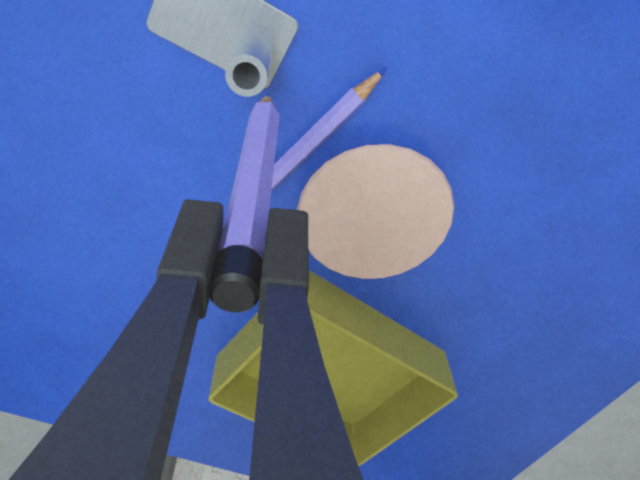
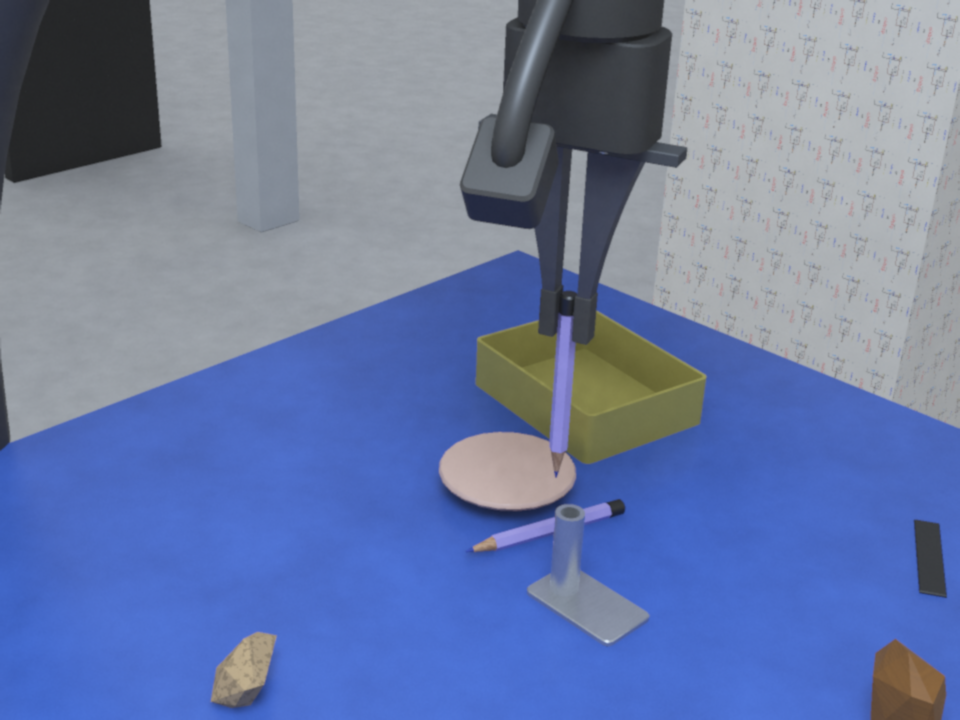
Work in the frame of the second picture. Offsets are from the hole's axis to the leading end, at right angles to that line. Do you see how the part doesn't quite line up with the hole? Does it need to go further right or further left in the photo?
It needs to go further right.

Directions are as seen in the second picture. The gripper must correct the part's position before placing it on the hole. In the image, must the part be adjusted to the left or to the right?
To the right

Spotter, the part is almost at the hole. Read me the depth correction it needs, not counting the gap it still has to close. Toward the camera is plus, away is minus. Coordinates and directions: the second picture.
+2.7 mm
